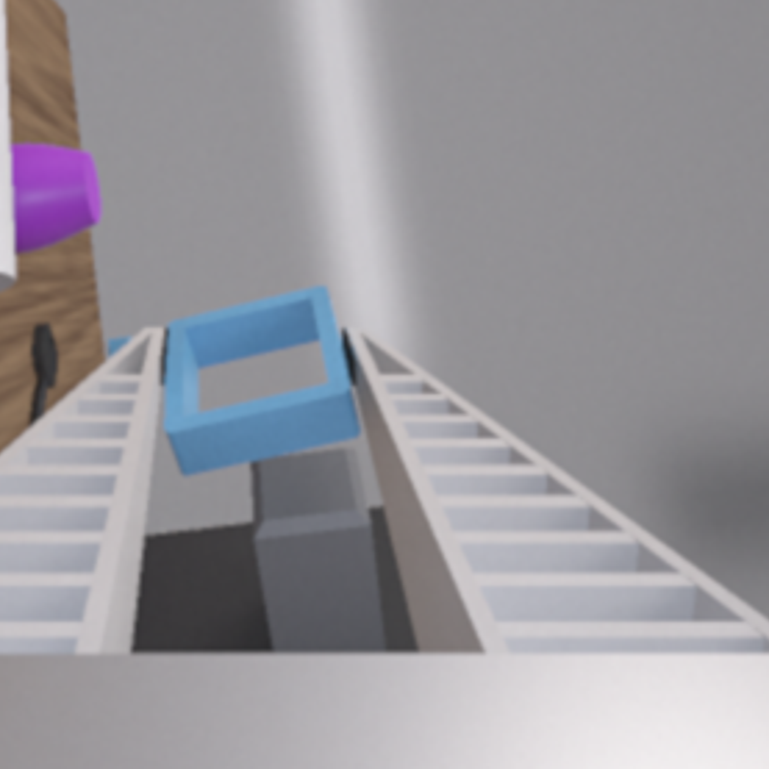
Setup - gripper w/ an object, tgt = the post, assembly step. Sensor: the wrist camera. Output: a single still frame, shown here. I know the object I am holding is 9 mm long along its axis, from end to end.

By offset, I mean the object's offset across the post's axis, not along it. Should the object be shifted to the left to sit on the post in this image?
No

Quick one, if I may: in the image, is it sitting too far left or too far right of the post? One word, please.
left

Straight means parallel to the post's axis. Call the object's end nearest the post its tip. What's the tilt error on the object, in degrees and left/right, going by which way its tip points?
6° right

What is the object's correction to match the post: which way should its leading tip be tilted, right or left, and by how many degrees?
Left, 6 degrees

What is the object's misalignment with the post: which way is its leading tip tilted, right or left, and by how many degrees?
Right, 6 degrees

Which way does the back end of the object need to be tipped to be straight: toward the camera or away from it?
The back end needs to be tipped away from the camera.

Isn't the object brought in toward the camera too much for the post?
No

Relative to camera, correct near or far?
Near

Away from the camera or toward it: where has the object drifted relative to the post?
Away from it
